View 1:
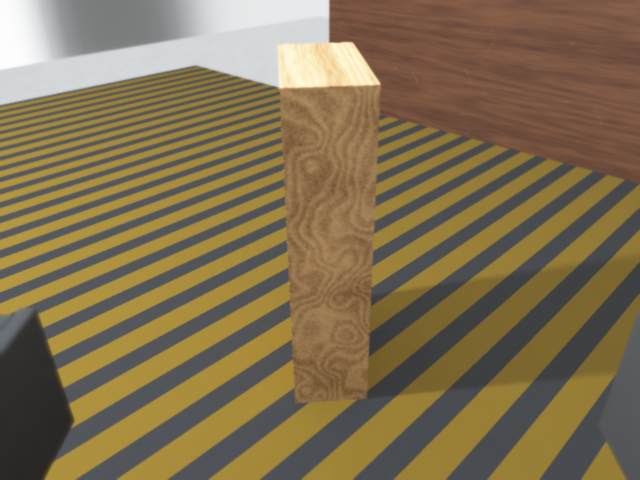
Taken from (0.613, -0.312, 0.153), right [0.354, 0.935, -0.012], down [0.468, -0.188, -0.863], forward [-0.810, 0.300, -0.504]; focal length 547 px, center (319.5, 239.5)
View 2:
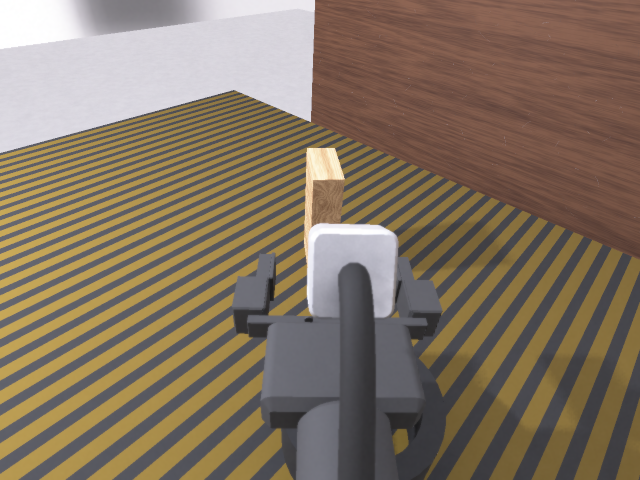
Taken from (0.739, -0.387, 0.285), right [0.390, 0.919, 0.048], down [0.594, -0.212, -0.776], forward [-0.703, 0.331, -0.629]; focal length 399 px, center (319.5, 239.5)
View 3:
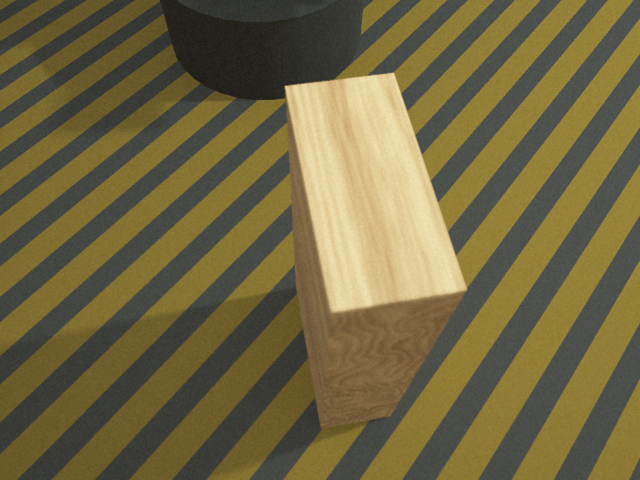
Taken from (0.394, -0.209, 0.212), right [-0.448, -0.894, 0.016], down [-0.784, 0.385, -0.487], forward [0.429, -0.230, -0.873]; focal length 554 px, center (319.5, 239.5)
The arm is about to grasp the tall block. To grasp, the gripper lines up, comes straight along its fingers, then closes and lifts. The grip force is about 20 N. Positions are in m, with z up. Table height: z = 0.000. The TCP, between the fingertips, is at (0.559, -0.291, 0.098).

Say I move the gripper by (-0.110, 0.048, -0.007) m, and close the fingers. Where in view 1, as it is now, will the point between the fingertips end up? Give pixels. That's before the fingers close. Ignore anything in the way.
(343, 132)

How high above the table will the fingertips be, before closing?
0.091 m

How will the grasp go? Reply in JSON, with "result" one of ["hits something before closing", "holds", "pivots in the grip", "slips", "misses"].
{"result": "holds"}

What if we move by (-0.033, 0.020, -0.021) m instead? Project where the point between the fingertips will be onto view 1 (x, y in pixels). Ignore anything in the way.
(361, 317)

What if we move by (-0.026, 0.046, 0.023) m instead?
(511, 117)

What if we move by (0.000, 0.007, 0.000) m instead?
(379, 355)

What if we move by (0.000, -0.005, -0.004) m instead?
(302, 397)

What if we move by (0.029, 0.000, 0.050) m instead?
(536, 35)

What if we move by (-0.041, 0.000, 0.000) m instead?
(257, 235)
